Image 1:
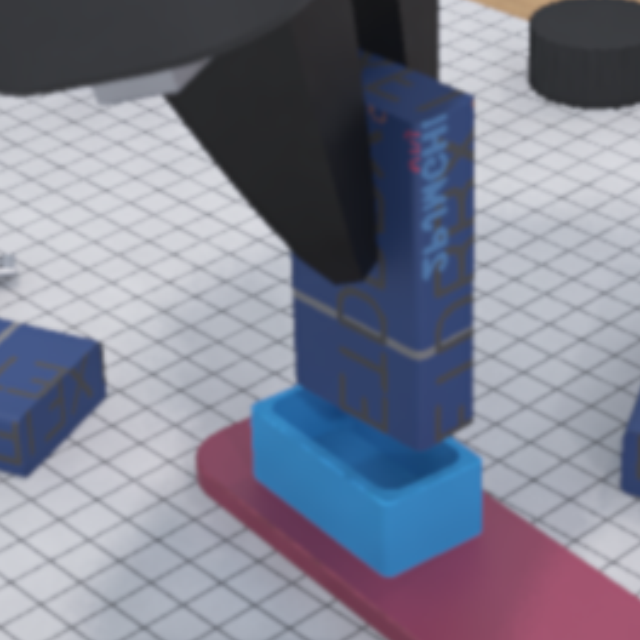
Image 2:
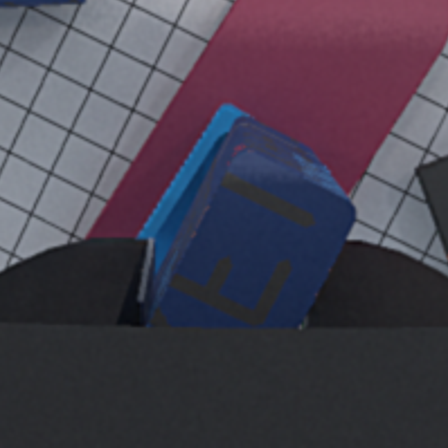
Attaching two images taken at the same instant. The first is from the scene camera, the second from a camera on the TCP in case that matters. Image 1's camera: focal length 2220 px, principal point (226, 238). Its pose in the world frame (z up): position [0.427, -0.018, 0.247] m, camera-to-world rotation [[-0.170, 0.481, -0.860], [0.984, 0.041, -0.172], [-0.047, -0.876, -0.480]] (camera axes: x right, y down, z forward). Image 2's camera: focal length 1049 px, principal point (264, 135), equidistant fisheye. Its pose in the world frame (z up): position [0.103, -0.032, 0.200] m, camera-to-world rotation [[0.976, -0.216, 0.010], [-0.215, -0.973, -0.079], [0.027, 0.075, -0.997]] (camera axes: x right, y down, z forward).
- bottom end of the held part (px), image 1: (383, 400)
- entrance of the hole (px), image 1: (363, 430)
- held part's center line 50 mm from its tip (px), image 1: (378, 148)
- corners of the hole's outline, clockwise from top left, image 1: (263, 405), (341, 371), (468, 457), (388, 495)
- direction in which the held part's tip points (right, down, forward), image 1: [0.05, 0.88, 0.48]
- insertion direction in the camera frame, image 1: [0.05, 0.88, 0.48]
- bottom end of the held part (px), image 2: (232, 220)
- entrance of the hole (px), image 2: (215, 239)
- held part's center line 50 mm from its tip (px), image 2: (230, 288)
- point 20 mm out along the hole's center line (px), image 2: (212, 262)
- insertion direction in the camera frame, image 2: [-0.03, -0.08, 1.00]
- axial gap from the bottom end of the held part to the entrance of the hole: 9.4 mm
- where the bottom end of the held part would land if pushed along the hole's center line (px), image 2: (232, 212)
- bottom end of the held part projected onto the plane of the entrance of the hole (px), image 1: (383, 444)

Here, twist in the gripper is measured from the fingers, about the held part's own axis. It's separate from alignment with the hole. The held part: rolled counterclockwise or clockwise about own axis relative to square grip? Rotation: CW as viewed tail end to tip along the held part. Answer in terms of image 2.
clockwise

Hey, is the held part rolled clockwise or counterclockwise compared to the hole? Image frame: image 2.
counterclockwise

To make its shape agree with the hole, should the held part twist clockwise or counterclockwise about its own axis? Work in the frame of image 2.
clockwise

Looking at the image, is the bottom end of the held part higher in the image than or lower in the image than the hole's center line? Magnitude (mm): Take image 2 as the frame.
higher, 4.8 mm

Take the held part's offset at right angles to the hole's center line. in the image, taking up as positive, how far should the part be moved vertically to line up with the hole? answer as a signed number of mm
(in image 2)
-4.8 mm

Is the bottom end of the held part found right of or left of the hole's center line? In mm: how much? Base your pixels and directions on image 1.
right, 3.5 mm

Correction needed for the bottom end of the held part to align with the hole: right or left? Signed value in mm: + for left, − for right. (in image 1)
3.5
